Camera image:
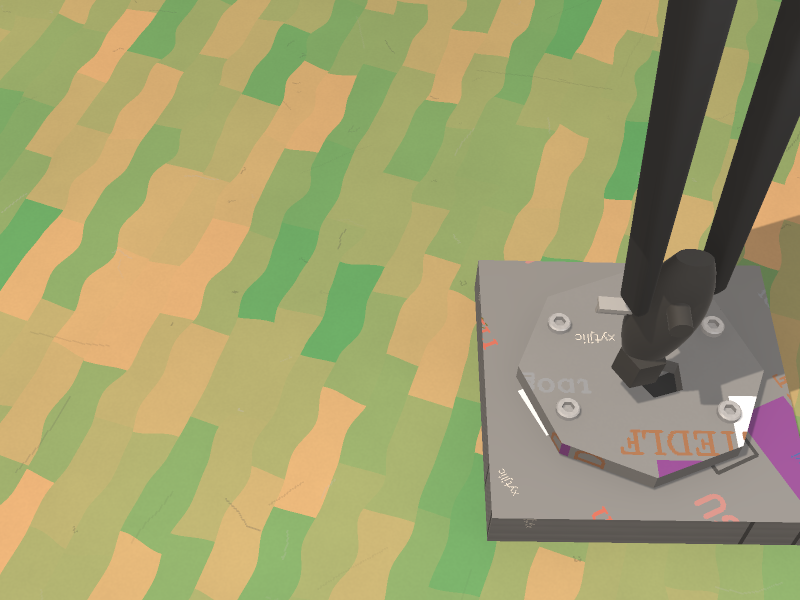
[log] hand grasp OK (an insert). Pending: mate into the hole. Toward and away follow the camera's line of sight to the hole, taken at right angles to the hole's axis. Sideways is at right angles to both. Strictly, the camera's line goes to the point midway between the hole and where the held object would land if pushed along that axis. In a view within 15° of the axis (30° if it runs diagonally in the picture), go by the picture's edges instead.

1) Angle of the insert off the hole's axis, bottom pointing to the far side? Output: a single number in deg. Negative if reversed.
0.2
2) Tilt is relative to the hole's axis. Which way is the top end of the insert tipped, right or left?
It's tipped right.
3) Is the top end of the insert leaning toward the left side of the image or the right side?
Right side
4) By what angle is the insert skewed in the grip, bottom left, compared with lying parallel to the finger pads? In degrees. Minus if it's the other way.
1.6
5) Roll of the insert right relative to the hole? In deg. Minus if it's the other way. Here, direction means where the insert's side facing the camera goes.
-0.6
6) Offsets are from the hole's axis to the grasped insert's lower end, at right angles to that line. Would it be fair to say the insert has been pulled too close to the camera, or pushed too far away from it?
pulled
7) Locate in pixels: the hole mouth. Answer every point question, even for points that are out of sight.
(658, 376)
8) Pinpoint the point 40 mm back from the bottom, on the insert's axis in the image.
(685, 276)
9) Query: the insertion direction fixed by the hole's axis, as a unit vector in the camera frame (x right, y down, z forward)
[-0.04, 0.60, 0.80]
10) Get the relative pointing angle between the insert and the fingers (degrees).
9.5°
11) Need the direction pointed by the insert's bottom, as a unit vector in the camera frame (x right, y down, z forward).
[-0.12, 0.56, 0.82]
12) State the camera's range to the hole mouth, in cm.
31.6 cm
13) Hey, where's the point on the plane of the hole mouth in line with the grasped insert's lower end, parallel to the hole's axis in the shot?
(626, 390)
